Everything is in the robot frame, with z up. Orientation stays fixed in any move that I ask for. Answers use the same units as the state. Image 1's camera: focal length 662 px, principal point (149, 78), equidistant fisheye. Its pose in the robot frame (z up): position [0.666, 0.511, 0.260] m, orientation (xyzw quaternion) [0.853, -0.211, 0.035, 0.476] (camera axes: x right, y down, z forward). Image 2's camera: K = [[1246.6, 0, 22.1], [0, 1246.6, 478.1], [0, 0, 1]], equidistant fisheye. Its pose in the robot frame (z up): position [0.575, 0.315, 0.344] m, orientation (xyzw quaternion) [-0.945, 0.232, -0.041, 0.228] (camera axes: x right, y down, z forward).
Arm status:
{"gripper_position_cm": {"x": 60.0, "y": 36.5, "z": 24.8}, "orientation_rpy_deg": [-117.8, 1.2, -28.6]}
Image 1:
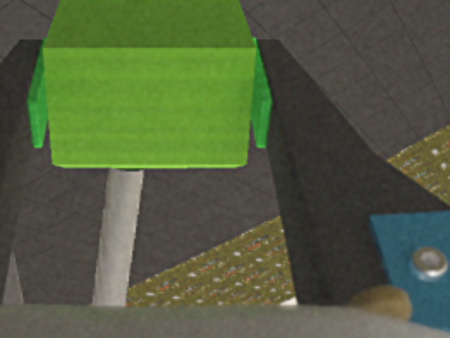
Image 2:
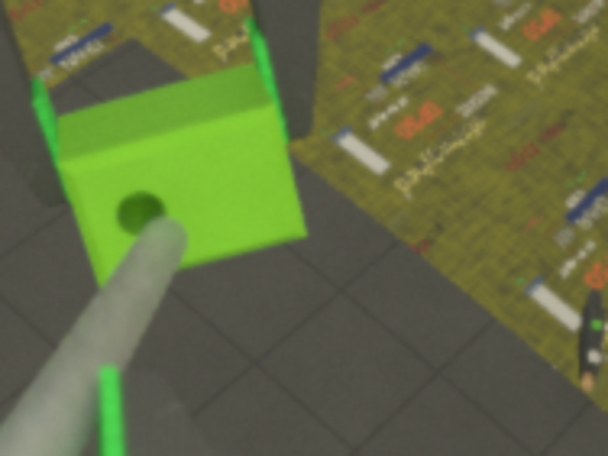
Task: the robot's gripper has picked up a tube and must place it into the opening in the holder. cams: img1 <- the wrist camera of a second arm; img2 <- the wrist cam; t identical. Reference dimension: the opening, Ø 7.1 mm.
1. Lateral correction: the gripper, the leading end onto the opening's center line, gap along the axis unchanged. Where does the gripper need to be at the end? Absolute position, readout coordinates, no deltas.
{"x": 59.8, "y": 36.7, "z": 24.9}
